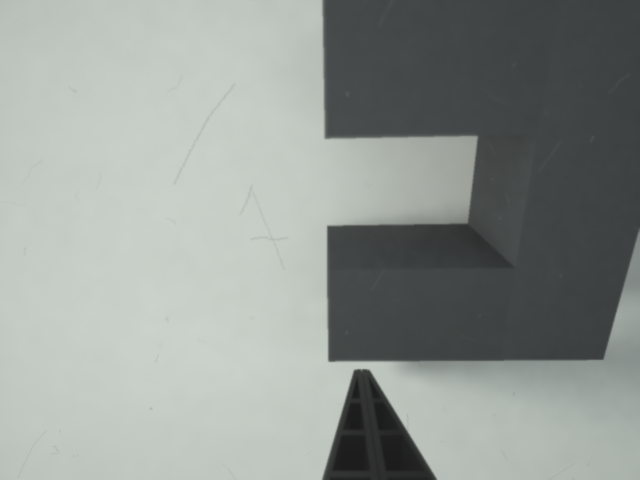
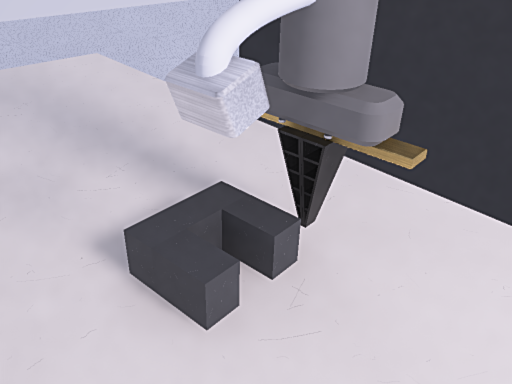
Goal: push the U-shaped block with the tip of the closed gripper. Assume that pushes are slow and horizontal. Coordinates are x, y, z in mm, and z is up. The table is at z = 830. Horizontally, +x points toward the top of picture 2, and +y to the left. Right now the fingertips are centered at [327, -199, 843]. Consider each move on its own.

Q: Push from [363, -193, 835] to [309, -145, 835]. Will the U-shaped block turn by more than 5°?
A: No

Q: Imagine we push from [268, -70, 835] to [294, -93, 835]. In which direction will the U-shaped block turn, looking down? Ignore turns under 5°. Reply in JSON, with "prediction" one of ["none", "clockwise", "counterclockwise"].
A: {"prediction": "clockwise"}

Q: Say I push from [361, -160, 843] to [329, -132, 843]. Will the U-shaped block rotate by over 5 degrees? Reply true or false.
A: true

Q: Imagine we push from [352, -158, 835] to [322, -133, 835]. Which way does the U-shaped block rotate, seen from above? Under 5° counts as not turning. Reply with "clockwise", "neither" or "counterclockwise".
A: counterclockwise

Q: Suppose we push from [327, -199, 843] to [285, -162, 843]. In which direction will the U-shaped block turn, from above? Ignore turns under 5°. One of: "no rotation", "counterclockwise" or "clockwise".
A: clockwise

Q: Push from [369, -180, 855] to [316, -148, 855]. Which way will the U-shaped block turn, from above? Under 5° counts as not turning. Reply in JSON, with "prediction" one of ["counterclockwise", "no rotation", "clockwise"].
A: {"prediction": "no rotation"}

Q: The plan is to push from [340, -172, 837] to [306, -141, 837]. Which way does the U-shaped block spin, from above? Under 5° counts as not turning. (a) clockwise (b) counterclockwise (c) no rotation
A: c

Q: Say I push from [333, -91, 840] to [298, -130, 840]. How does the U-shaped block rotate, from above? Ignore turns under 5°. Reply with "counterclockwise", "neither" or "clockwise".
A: neither

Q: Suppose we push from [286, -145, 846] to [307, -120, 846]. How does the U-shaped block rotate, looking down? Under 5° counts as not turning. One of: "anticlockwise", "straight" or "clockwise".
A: straight

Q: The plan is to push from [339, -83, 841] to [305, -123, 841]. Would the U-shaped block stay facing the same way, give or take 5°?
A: Yes.

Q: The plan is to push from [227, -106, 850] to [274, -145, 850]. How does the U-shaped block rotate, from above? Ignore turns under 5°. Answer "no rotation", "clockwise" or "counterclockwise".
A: counterclockwise

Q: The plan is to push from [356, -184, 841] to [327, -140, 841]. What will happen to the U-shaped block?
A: It slides, and turns counterclockwise by about 10° (seen from above).

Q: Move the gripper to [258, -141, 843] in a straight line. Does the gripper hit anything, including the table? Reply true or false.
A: true

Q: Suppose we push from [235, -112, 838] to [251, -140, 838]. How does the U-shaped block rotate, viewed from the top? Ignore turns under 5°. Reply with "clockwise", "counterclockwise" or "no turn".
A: counterclockwise
